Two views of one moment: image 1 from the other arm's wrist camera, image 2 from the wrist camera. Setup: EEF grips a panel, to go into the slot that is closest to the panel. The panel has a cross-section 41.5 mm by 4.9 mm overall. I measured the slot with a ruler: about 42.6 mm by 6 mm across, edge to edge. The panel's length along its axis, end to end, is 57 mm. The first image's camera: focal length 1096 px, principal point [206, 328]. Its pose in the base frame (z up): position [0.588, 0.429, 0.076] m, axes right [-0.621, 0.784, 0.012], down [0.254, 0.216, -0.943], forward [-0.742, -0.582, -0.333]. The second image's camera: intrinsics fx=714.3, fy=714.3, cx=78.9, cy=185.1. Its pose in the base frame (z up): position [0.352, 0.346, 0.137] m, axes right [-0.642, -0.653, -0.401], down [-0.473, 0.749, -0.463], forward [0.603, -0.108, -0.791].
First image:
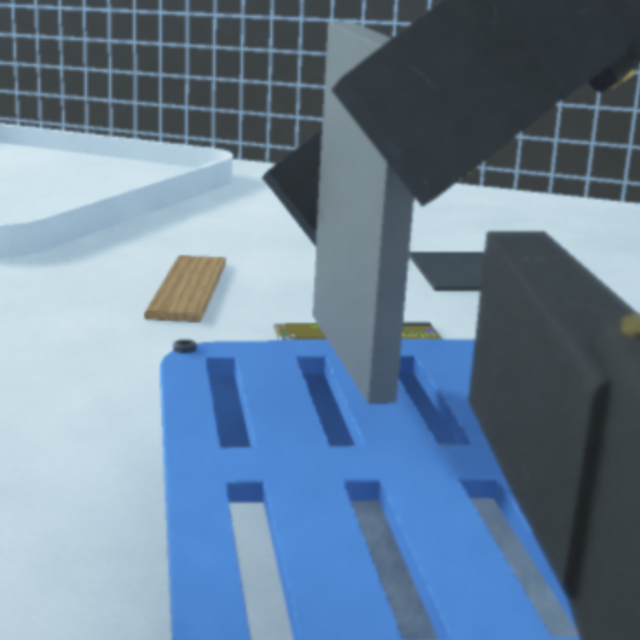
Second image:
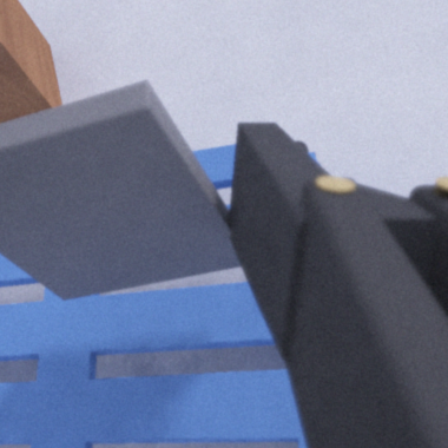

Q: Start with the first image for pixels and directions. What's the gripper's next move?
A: Twist the panel 4 degrees clockwise, as seen from its tail end. Move the panel 4 mm to the left and 3 mm further from the camera. Then push it straight in.
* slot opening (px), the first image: [327, 396]
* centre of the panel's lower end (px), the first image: [350, 356]
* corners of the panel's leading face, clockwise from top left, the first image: [312, 316], [335, 315], [396, 403], [367, 405]
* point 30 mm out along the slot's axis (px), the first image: [335, 243]
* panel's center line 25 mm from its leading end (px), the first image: [359, 224]
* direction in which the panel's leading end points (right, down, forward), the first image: [-0.02, 0.93, 0.37]
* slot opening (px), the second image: [183, 274]
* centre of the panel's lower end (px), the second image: [153, 273]
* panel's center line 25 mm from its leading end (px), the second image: [104, 223]
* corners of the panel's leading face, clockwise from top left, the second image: [64, 280], [249, 242], [253, 265], [64, 301]
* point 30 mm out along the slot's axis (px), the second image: [137, 215]
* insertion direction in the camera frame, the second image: [0.40, 0.46, 0.79]
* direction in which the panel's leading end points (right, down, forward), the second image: [0.43, 0.46, 0.78]
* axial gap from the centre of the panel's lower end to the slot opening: 10 mm
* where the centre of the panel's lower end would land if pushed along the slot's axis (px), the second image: [167, 289]
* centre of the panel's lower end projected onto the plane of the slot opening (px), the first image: [347, 404]
